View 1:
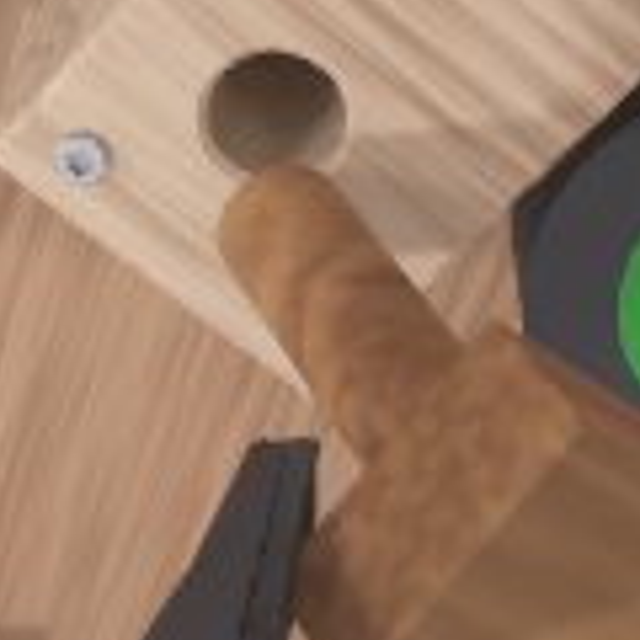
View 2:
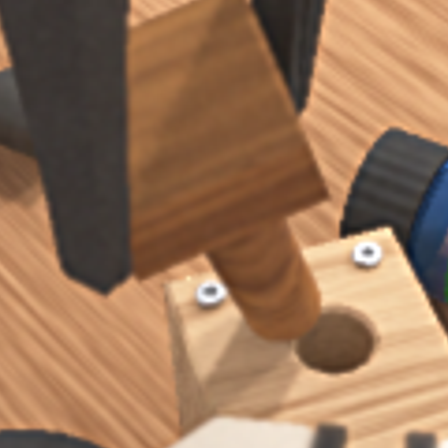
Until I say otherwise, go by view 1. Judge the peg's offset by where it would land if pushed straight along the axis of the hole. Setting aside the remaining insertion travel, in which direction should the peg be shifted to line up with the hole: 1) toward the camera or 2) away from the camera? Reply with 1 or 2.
1
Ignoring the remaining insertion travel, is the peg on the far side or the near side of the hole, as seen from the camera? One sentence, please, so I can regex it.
It is on the far side.
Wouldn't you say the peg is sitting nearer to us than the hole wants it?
No
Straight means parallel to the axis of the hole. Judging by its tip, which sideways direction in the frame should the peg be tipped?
Right
